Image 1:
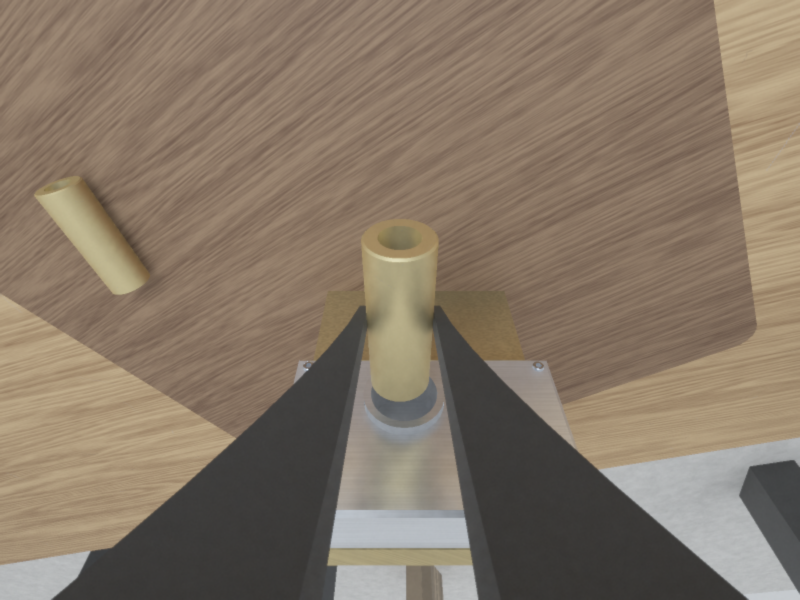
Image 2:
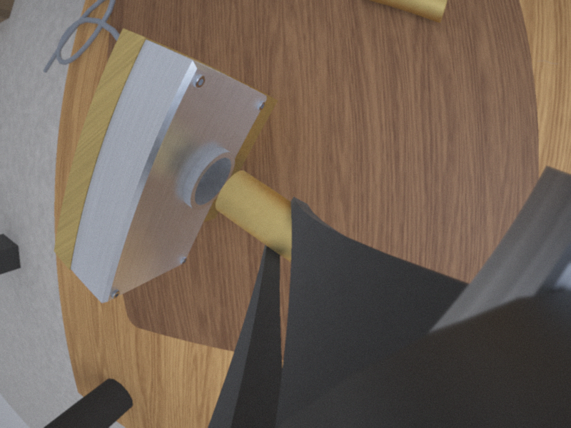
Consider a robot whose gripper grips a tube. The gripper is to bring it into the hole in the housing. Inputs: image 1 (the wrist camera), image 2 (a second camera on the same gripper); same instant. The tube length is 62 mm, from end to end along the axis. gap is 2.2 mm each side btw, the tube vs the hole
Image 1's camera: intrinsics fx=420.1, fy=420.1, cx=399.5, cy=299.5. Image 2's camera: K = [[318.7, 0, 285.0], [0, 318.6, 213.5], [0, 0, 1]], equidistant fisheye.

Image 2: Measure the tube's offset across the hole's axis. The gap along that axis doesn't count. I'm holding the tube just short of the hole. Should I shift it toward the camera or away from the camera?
I should shift it away from the camera.
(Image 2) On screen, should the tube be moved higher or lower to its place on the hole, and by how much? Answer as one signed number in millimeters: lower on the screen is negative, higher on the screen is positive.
-1.1 mm
